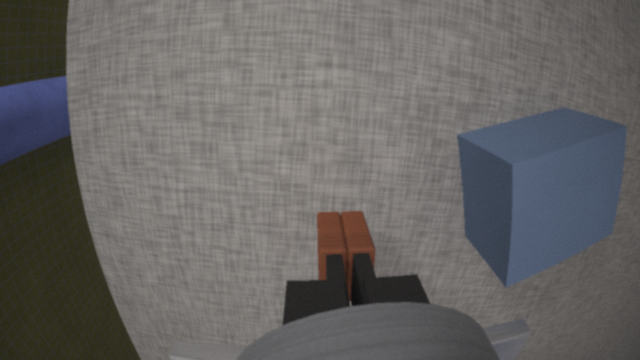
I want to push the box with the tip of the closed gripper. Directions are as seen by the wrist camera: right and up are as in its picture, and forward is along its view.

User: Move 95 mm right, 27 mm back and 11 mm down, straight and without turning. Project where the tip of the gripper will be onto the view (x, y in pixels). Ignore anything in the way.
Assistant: [569, 259]

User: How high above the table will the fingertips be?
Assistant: 42 mm

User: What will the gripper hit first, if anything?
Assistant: The box

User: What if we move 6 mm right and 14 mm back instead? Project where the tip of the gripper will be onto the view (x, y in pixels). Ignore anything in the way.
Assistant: [358, 242]

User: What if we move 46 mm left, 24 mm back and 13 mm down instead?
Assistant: [210, 283]

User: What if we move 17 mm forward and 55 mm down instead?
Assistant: [336, 335]
